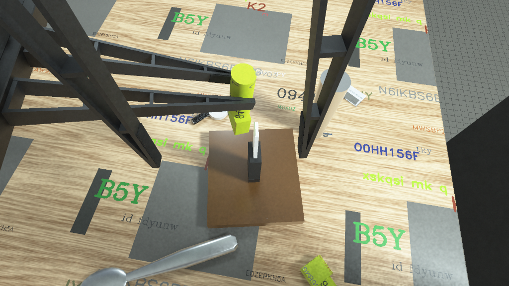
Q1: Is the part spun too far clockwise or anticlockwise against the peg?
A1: anticlockwise
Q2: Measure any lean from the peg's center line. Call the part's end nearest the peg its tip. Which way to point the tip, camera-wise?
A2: Toward the camera.
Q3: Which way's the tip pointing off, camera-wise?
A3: Away from the camera.
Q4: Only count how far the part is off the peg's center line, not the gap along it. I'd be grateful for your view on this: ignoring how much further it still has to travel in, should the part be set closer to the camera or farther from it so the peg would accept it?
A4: closer
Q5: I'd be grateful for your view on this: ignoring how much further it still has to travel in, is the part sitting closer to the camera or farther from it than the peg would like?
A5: farther
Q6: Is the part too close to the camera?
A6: No.
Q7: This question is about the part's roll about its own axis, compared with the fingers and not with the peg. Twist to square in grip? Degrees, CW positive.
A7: +10°
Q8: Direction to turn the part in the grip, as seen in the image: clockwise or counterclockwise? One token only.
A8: clockwise
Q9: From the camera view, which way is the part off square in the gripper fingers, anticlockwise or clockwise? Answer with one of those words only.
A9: anticlockwise
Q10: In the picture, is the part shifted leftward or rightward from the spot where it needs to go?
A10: It's shifted leftward.
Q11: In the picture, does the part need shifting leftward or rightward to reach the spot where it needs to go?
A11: It needs shifting rightward.
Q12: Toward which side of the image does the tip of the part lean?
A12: Left
